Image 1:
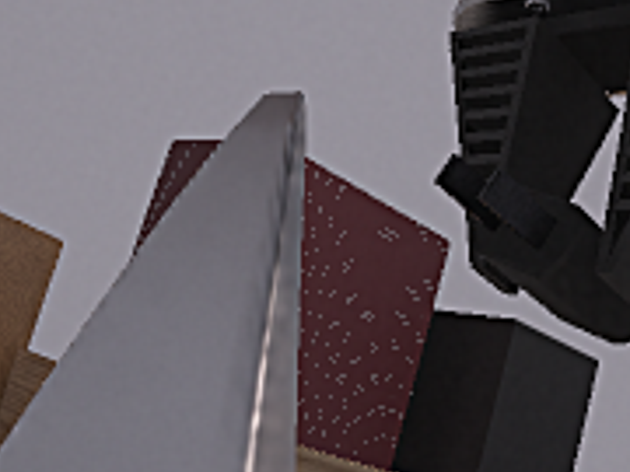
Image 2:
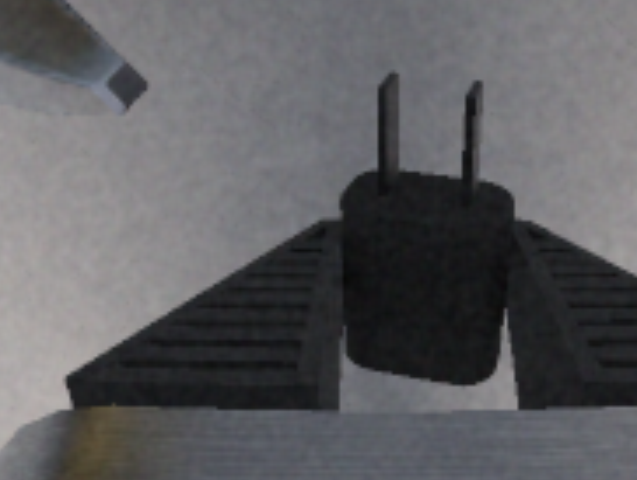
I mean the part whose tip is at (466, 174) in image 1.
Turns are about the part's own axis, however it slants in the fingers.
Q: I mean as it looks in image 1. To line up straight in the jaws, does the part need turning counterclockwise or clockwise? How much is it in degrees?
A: 16° counterclockwise
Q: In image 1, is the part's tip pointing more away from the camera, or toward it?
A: Toward
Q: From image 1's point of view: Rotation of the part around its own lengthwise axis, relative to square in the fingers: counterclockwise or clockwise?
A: Clockwise
